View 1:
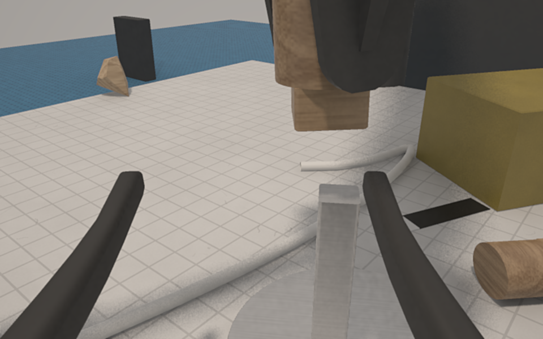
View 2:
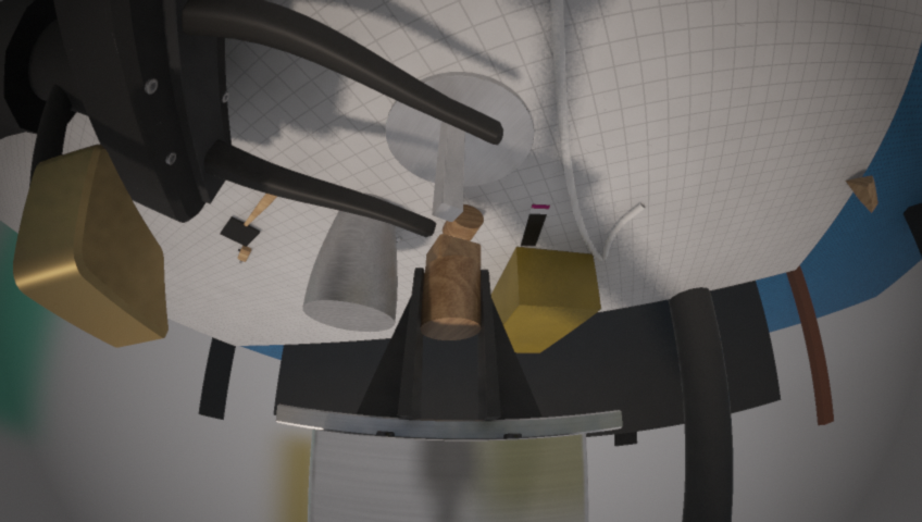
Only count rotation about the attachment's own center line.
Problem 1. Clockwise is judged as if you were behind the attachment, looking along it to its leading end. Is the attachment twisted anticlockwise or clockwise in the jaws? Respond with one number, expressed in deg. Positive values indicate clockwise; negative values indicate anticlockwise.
22
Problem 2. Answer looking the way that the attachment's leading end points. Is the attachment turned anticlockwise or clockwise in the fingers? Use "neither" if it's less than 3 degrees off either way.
Clockwise
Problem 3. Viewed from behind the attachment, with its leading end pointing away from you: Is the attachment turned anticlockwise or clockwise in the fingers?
Clockwise
